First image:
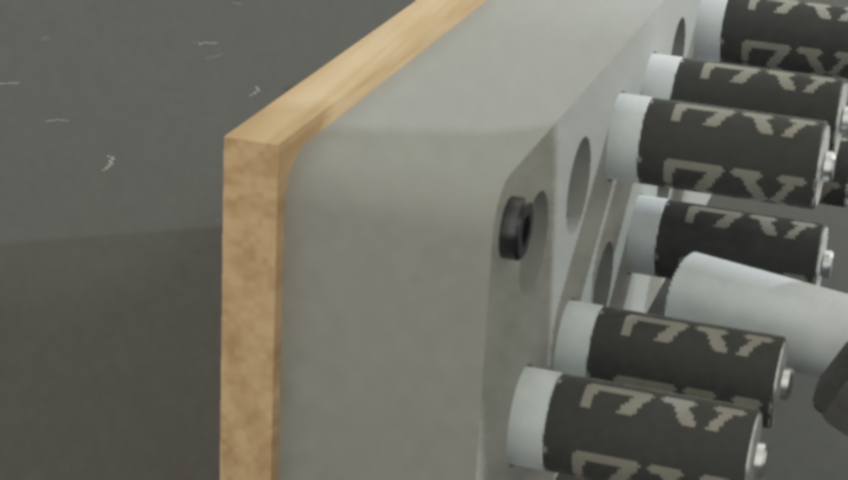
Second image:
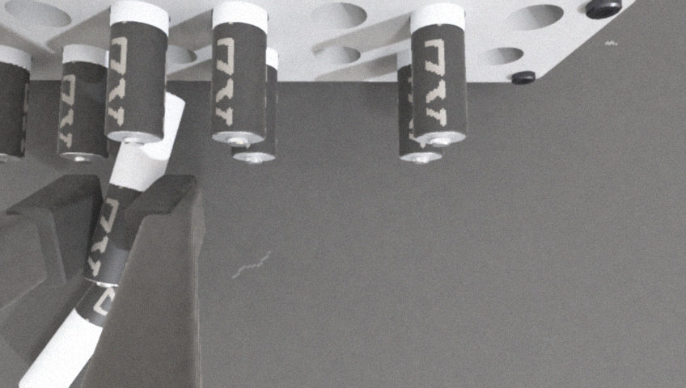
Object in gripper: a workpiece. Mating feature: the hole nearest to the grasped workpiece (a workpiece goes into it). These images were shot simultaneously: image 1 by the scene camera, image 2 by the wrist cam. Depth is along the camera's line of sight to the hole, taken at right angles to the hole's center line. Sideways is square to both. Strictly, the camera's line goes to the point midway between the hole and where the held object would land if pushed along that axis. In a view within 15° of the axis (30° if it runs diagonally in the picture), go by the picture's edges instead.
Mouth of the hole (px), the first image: [602, 285]
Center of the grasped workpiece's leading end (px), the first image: [682, 293]
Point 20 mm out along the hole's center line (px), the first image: [763, 312]
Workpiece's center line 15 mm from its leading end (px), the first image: [796, 326]
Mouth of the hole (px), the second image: [172, 54]
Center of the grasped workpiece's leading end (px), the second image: [162, 94]
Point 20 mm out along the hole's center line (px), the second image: [169, 137]
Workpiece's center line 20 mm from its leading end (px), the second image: [137, 177]
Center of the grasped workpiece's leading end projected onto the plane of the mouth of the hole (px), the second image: [164, 52]
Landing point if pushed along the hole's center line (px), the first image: [601, 279]
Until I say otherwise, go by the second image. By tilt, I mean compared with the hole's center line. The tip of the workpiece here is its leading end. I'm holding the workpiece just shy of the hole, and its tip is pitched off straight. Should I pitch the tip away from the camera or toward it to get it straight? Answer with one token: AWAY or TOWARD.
AWAY
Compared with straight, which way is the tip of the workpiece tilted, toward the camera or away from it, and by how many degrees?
Toward the camera, 6°
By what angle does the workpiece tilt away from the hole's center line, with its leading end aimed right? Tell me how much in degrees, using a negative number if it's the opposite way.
+13
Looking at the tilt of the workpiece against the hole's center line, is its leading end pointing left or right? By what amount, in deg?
Right, 13 degrees
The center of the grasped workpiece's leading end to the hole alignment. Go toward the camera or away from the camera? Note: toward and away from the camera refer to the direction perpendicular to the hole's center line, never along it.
Away
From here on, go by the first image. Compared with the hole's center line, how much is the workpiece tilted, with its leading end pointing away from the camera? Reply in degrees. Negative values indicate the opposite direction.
+13
